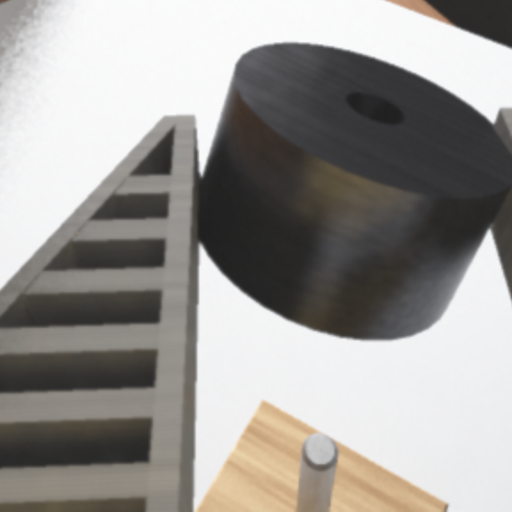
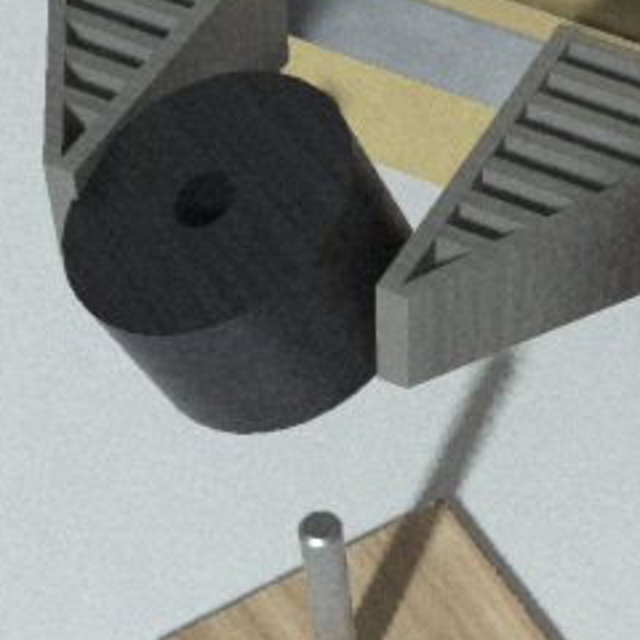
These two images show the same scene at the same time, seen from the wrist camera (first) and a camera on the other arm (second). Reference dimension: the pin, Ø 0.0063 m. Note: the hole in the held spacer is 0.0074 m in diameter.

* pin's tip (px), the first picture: (320, 449)
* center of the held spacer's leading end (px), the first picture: (322, 238)
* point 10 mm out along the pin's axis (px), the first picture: (323, 421)
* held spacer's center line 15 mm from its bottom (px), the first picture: (361, 141)
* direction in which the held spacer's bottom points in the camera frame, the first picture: [-0.28, 0.87, 0.41]
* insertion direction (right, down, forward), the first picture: [-0.01, 0.78, 0.62]
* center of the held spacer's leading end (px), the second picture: (285, 306)
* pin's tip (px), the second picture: (319, 525)
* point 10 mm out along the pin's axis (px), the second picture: (313, 483)
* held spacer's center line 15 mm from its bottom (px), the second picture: (225, 227)
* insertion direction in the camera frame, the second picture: [-0.04, 0.48, 0.87]
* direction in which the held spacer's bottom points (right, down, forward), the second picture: [0.31, 0.40, 0.87]
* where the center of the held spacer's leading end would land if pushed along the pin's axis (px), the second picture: (320, 552)
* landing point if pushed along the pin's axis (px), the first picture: (305, 426)
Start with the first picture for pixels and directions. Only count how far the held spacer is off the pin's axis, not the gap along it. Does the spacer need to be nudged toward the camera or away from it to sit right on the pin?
Toward it
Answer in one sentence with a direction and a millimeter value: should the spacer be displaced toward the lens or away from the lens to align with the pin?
It should be displaced 3.5 mm toward the lens.
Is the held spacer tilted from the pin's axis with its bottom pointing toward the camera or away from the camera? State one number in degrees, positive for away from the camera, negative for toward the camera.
-15
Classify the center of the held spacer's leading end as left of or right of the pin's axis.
left
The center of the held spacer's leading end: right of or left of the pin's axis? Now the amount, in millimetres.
left, 2.9 mm
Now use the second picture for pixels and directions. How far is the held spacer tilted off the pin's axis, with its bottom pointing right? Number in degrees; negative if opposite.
+20
